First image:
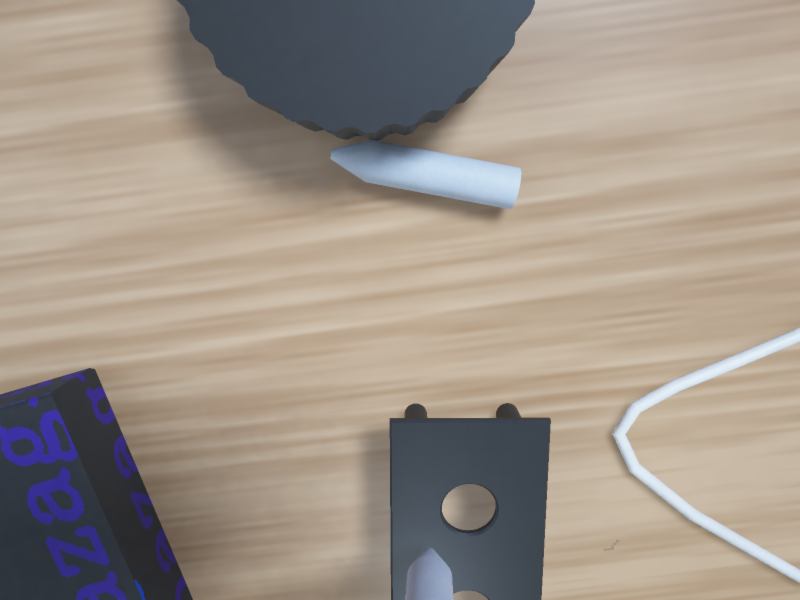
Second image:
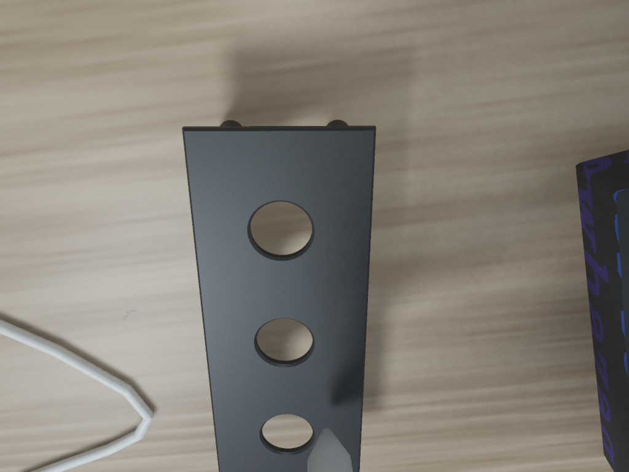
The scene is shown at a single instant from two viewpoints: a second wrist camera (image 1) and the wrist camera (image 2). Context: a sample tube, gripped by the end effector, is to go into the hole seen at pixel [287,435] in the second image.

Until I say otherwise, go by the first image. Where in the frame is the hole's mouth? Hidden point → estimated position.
(469, 510)
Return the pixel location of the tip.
(429, 552)
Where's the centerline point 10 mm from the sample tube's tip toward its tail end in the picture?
(429, 586)
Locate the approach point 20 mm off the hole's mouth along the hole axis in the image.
(482, 575)
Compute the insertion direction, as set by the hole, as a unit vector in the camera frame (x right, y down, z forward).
[0.00, -0.21, 0.98]
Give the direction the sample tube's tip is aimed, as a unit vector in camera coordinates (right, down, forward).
[0.05, -0.20, 0.98]
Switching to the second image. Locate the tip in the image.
(326, 431)
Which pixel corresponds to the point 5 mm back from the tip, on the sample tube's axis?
(328, 451)
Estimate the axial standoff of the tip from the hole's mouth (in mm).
5.0
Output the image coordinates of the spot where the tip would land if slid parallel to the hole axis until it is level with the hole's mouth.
(325, 413)
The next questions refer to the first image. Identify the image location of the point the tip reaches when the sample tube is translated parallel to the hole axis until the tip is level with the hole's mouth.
(428, 537)
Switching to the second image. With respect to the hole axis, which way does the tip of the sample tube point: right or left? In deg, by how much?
2.9 degrees left
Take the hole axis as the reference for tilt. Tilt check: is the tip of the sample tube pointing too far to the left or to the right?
left
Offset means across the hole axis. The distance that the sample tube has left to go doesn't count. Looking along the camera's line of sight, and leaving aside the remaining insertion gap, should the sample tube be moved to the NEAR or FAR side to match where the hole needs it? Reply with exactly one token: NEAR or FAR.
FAR
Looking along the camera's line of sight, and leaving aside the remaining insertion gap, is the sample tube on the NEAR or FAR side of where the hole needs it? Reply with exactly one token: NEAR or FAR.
NEAR
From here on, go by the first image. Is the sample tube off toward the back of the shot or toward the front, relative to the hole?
Toward the back
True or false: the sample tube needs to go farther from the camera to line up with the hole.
False
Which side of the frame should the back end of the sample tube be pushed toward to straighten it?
Right
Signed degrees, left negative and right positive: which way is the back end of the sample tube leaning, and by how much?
-2.8°
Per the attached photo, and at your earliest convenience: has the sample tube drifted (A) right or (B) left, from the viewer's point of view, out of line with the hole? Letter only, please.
B
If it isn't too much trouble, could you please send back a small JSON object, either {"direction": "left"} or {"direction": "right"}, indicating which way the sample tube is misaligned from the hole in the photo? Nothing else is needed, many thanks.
{"direction": "left"}
